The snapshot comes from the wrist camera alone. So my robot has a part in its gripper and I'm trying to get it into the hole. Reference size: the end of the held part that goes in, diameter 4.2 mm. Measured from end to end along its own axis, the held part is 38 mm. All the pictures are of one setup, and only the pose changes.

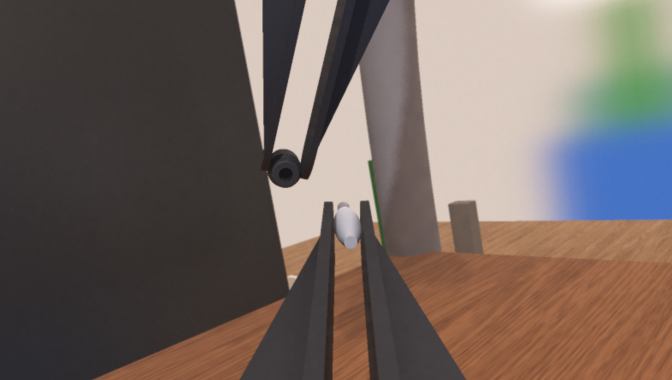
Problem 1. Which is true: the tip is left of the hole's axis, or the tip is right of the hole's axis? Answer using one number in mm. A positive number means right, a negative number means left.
19.3
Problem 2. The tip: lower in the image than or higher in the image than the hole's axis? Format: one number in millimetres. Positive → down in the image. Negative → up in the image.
11.7
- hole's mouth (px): [285, 174]

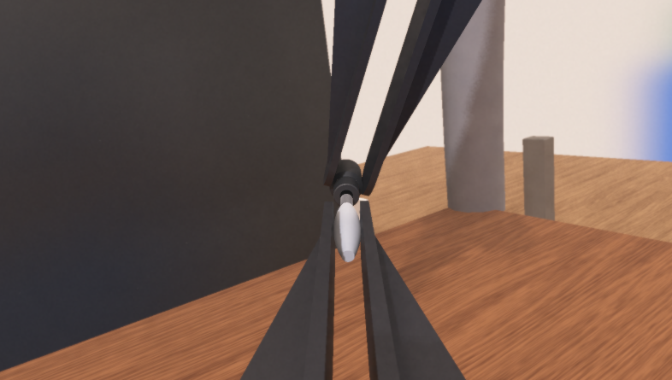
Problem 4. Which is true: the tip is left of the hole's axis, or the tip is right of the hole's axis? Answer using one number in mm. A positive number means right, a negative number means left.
0.0
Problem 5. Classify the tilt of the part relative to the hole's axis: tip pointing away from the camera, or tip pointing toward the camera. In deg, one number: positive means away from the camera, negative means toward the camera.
0.0
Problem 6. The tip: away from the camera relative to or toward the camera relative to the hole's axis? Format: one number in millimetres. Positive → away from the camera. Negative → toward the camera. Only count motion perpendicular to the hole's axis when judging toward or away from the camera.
0.0
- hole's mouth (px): [346, 196]

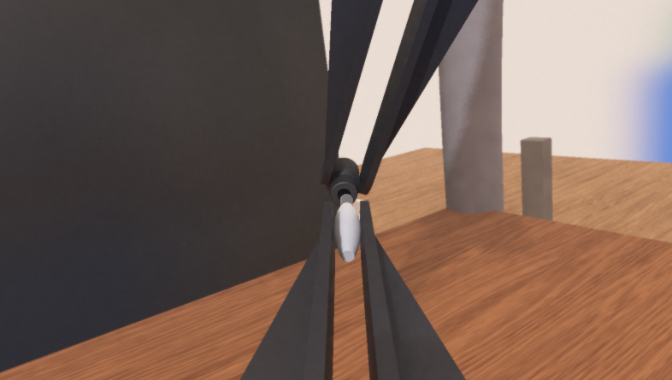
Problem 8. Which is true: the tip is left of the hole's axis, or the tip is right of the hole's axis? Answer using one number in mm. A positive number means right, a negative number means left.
0.8
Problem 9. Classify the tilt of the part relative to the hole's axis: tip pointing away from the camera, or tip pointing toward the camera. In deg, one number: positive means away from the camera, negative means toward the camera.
-0.2
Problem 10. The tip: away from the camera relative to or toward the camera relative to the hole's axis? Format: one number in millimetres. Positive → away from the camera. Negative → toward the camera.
1.6
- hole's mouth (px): [343, 194]
